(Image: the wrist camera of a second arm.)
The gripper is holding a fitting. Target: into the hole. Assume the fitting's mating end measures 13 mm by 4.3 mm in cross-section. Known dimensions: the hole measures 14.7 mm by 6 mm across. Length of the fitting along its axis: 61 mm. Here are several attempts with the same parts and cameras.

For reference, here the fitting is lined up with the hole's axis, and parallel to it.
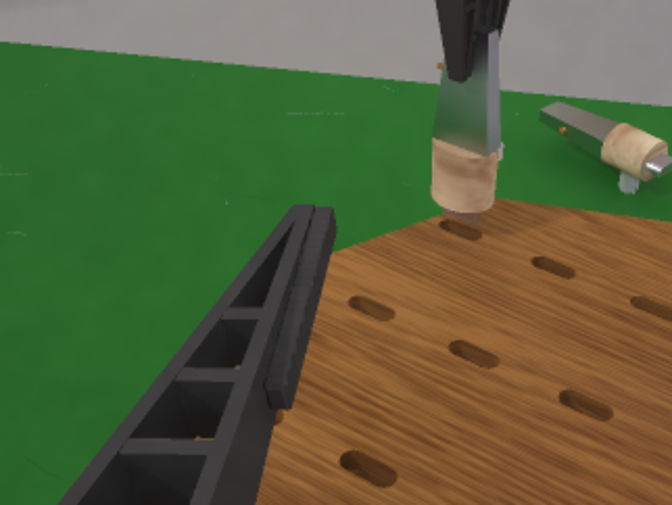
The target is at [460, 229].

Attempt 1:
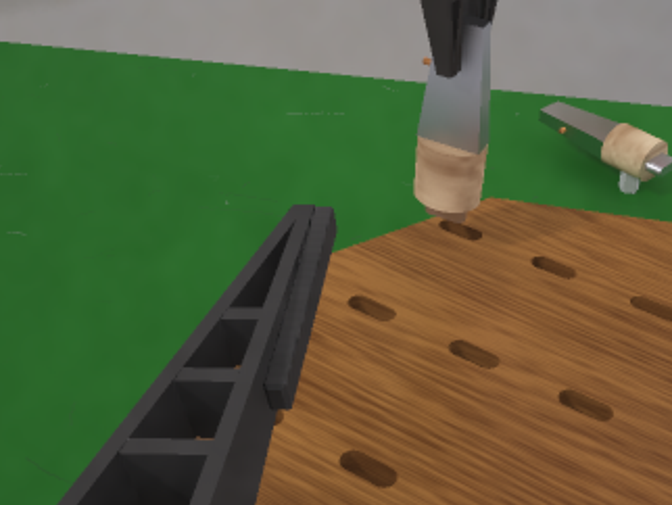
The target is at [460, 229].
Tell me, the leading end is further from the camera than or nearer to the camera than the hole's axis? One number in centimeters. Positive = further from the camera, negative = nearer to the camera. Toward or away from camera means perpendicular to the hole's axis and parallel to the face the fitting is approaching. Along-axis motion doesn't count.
-0.88
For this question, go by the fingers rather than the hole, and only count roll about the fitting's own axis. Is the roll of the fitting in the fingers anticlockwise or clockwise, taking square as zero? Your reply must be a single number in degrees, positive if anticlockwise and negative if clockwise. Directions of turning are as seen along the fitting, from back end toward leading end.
9
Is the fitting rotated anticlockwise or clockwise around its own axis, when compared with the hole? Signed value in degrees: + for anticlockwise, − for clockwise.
9
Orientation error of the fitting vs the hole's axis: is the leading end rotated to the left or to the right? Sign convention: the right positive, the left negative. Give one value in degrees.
-2
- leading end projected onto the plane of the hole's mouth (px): [443, 245]
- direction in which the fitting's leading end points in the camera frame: [-0.13, 0.78, 0.61]
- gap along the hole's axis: 1.12 cm

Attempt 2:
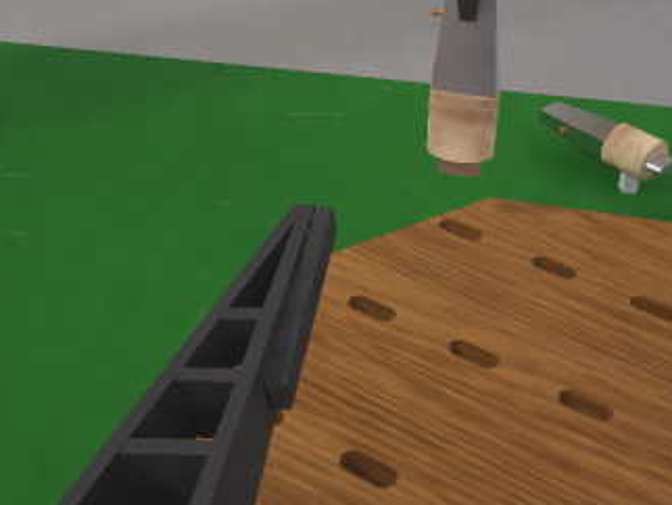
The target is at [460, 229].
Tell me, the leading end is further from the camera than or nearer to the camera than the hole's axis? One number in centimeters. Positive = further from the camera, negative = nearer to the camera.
0.10
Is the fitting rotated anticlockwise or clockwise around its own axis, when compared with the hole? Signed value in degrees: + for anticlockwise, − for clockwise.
22
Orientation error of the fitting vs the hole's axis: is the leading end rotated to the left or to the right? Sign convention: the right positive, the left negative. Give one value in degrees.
-1
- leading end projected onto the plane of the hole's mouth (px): [455, 227]
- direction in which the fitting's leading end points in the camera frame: [-0.10, 0.86, 0.50]
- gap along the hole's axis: 2.00 cm

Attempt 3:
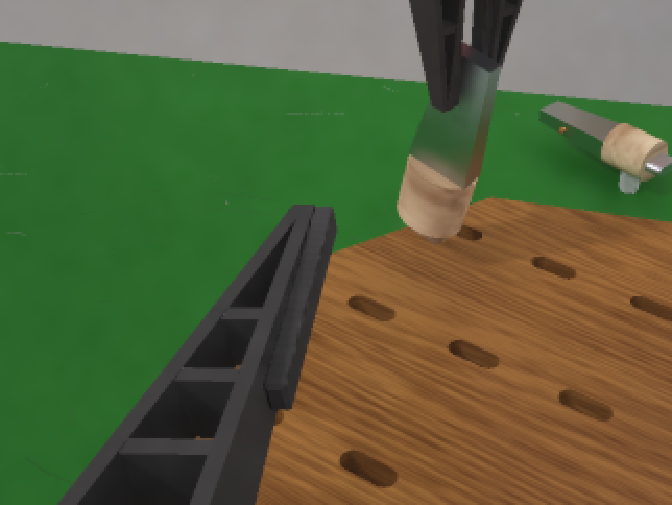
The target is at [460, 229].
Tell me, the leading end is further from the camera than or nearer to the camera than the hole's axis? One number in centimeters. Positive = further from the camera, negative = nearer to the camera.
-1.65
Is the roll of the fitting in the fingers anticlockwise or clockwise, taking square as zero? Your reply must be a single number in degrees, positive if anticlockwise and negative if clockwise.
13
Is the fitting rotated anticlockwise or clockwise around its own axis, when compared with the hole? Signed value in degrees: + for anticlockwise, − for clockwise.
-1
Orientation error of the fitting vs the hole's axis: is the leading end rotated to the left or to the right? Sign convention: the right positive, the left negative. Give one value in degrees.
-10
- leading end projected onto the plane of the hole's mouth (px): [423, 260]
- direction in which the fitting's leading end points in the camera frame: [-0.27, 0.66, 0.70]
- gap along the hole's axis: 1.05 cm

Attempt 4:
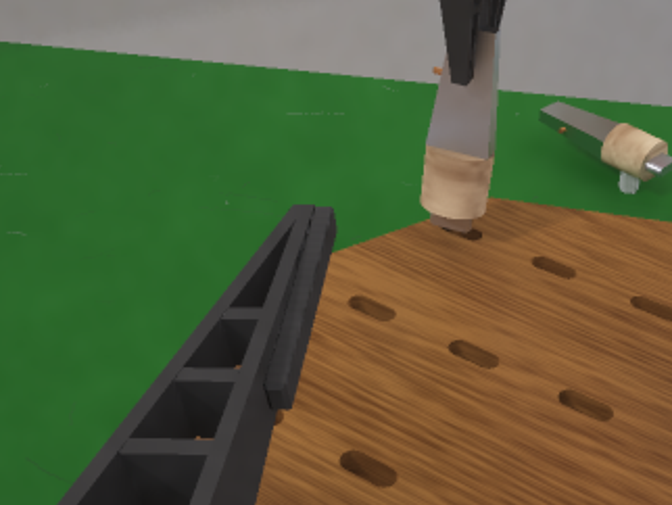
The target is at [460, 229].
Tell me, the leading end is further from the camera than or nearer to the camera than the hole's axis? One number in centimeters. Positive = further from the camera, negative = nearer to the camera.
-0.55
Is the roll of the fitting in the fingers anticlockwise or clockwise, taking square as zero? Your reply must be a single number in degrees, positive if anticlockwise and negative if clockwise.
6
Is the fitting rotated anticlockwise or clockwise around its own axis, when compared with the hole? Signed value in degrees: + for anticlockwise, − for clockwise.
14
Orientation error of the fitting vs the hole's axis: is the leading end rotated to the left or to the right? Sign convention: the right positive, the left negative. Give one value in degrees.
-4
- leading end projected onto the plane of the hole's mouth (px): [449, 239]
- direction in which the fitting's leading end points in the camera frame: [-0.15, 0.85, 0.50]
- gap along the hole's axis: 0.52 cm

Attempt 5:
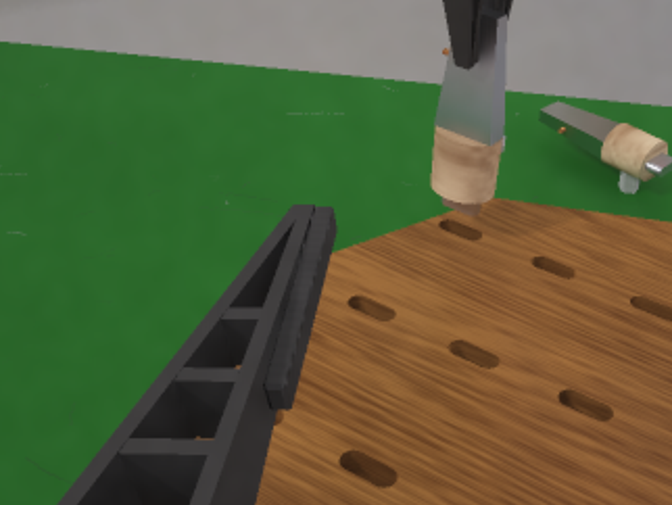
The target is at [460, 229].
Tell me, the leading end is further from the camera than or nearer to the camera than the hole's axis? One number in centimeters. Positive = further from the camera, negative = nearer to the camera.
-0.31
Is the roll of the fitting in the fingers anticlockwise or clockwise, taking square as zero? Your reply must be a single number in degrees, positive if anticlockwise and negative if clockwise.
0
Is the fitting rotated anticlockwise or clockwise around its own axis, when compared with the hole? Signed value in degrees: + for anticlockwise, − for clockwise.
0
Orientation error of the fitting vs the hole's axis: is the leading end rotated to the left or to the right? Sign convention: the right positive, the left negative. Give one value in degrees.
-2
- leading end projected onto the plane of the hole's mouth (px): [458, 235]
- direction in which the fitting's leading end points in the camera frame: [-0.13, 0.81, 0.57]
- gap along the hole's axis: 1.03 cm

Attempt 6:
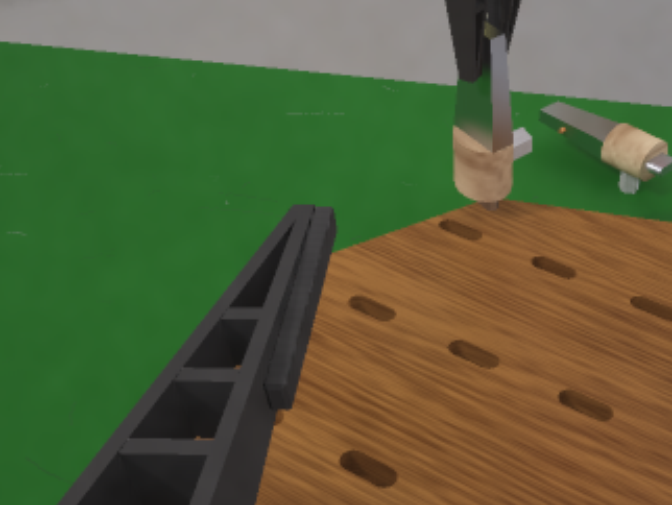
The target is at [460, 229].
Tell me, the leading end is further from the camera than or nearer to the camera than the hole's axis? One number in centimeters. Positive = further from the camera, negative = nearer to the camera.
1.32
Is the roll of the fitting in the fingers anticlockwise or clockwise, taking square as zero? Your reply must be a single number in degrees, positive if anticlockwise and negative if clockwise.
-20
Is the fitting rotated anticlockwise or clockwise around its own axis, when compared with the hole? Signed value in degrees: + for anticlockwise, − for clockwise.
-20
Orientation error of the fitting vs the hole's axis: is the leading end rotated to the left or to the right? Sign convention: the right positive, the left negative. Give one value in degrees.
3
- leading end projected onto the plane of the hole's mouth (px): [482, 207]
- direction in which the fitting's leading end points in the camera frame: [-0.03, 0.73, 0.69]
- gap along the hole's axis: 0.28 cm

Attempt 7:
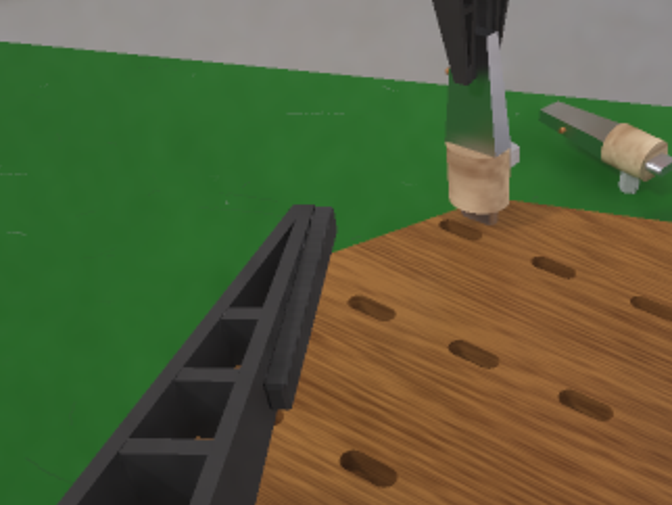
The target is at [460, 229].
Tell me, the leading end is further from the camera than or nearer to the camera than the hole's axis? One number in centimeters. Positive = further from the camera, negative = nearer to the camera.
0.58
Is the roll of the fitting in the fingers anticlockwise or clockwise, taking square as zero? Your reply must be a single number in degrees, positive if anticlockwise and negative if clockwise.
-5
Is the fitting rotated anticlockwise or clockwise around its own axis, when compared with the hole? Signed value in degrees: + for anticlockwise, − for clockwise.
-5
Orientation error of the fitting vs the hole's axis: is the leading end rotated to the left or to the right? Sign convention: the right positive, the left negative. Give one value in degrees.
5
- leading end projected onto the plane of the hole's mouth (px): [479, 220]
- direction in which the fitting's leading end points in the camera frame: [0.00, 0.82, 0.57]
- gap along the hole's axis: 0.11 cm
